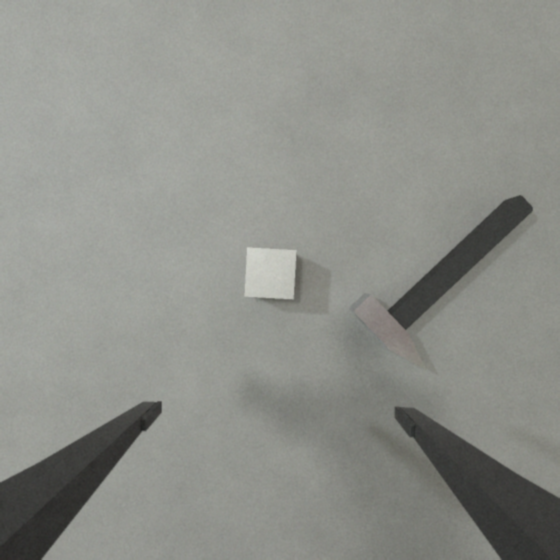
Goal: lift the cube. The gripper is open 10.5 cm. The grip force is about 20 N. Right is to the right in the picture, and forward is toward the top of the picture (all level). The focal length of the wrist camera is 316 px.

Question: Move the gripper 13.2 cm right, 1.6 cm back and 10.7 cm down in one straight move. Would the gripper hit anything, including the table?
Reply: No.

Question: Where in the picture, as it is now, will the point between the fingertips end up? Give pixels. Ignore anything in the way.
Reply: (445, 369)

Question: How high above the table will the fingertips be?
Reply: 5.0 cm
